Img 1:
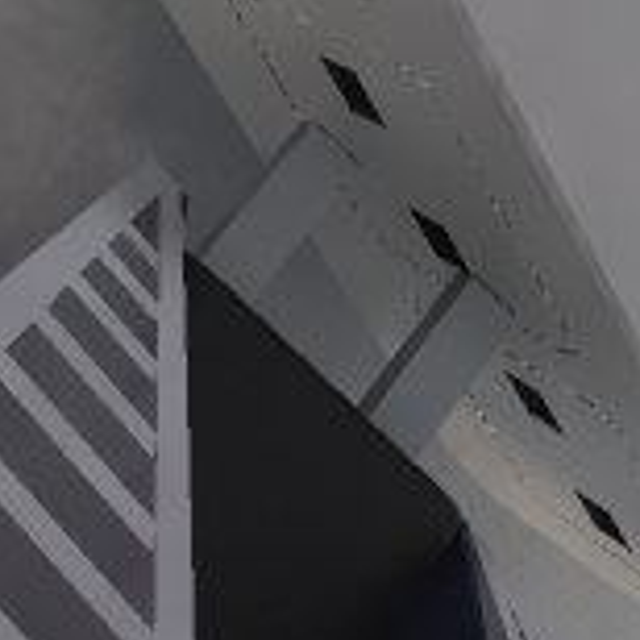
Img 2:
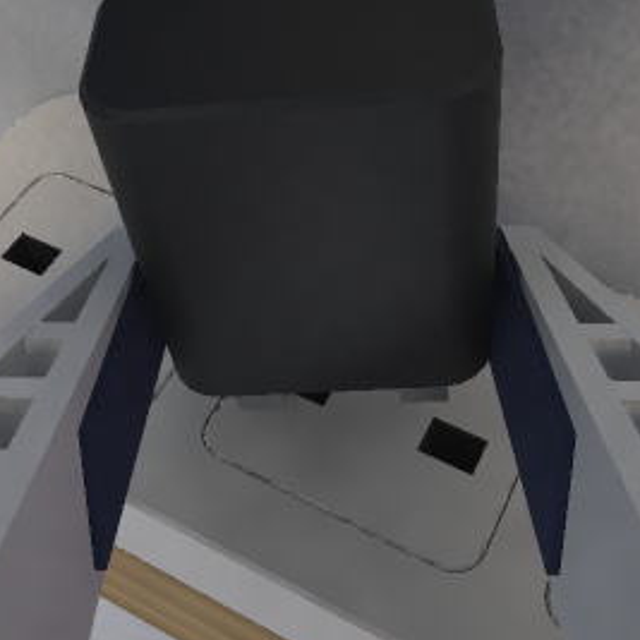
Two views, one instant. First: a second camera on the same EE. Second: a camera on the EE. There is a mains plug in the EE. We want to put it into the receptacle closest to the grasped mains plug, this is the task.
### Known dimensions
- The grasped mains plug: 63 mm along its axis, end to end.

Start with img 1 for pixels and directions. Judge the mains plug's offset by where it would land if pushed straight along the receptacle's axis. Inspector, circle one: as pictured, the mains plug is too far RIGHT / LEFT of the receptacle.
Right
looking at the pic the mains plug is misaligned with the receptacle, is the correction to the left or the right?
to the left
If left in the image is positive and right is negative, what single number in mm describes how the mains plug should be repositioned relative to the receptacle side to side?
+4.1 mm
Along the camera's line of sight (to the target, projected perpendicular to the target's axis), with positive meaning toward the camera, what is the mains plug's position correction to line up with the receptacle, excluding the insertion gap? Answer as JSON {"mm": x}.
{"mm": 3.1}
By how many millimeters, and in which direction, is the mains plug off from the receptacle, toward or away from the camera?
3.1 mm away from the camera
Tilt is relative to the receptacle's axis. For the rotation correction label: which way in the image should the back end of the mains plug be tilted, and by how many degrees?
Left, 4°
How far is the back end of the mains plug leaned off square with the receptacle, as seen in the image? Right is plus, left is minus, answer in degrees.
4°
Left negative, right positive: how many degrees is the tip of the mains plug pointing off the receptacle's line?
-4°
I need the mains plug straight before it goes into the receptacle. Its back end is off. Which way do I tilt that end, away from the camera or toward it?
Toward the camera.
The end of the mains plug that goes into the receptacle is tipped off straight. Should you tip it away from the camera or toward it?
away
